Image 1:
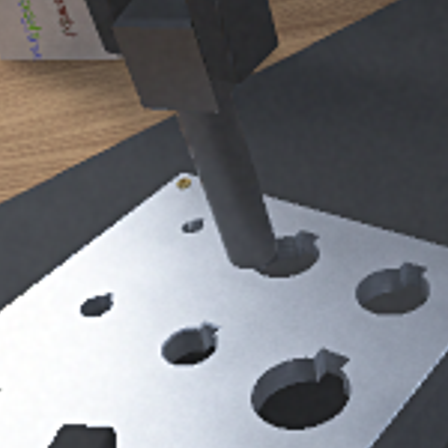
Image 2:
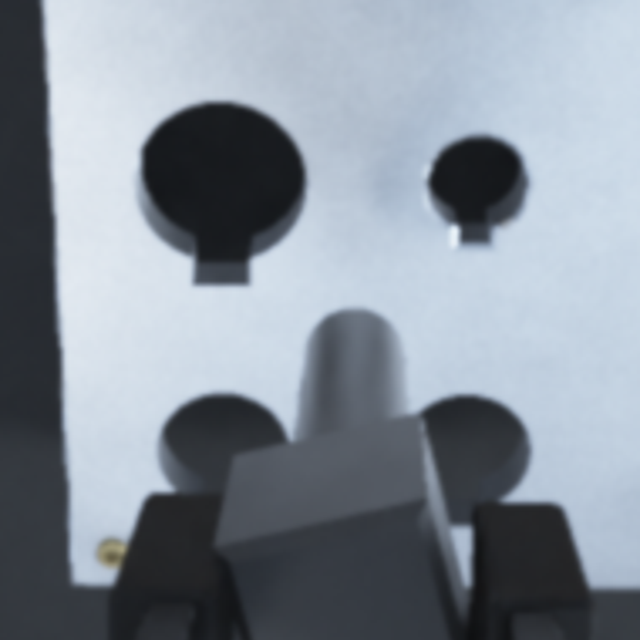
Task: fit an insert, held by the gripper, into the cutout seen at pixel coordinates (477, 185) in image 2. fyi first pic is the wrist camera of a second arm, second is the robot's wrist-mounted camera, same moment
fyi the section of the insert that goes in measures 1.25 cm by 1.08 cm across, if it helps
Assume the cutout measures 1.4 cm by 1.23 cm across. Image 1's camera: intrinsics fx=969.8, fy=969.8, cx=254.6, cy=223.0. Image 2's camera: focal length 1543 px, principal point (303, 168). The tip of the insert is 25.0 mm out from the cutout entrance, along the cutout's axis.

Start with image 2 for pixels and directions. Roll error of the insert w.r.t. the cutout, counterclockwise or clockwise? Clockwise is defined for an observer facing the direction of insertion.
counterclockwise
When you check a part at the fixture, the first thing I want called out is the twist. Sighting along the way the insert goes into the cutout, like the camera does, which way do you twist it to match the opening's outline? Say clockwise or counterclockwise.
clockwise
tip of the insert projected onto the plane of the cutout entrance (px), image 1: (270, 339)
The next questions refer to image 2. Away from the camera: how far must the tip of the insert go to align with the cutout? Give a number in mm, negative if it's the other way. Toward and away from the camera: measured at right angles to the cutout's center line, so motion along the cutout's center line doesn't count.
-7.0
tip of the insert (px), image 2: (354, 356)
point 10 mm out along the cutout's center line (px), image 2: (487, 216)
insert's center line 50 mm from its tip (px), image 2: (349, 559)
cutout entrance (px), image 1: (189, 345)
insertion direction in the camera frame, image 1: [0.16, 0.81, 0.56]
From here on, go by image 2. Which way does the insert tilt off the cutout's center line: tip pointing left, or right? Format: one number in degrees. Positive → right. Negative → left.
0.5
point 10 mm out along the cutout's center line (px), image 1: (180, 311)
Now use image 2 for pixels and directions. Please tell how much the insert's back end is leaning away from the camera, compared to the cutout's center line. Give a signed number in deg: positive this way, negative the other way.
-9.7
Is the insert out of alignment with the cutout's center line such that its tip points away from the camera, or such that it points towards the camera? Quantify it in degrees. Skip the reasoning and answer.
away, 9.7 degrees
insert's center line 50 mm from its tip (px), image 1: (186, 51)
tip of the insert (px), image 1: (252, 250)
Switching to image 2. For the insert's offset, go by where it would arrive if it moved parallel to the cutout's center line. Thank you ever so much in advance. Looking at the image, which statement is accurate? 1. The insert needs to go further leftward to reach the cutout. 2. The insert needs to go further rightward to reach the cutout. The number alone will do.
2
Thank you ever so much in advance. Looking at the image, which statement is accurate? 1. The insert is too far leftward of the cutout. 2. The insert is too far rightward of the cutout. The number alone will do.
1
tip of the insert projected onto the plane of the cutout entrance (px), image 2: (348, 262)
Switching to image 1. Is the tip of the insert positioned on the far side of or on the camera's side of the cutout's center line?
camera's side
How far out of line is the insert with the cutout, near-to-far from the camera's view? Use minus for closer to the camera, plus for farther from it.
-4.5 mm
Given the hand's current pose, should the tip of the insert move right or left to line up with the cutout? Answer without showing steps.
left
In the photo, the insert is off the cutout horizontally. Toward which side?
The right side
